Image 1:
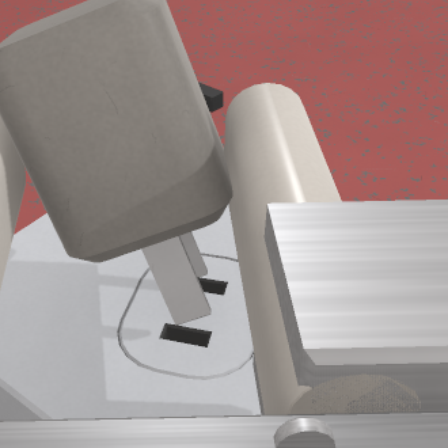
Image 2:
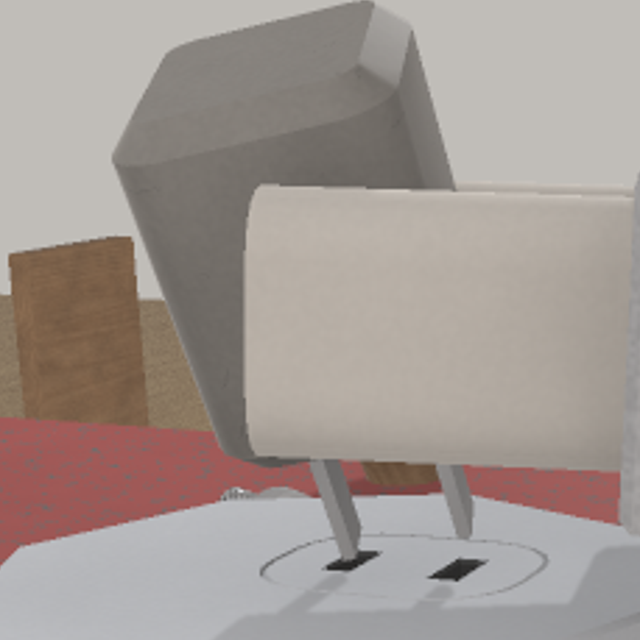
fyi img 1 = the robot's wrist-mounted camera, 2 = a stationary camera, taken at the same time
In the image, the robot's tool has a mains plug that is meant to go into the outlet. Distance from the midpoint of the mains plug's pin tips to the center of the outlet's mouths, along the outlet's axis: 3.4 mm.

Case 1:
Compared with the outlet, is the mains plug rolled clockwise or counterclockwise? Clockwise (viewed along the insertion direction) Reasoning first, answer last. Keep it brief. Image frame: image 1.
Across its lower end, its midline runs from [176, 303] to [210, 292]
Matched to the outlet, that would run from [177, 299] to [209, 295]
So it's rolled about 18° counterclockwise
So: counterclockwise

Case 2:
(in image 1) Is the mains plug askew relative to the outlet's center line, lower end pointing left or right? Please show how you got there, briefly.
Lower end at [193, 297]
50 mm back along its center line: [78, 33]
If it were straight, that would be at [177, 28]
The difference has a component of 103.8 px left
At about 6.76 px/mm, that's 103.8 / 6.76 = 15.4 mm
Its top leans asin(15.4 / 50) = 18° that way, so its lower end points right
So: right

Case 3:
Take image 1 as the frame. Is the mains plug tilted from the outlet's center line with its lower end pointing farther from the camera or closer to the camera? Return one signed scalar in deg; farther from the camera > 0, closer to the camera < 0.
-11
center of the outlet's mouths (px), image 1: [195, 308]
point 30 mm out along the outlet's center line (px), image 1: [187, 166]
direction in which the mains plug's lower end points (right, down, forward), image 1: [0.37, 0.89, 0.27]
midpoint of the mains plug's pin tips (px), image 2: [409, 535]
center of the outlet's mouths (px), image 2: [404, 564]
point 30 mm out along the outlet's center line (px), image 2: [392, 287]
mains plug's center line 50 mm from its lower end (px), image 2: [267, 93]
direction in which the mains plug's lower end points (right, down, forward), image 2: [0.24, 0.80, 0.55]
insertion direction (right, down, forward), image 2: [0.03, 0.95, 0.30]
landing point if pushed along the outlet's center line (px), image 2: [411, 565]
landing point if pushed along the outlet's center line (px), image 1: [193, 311]
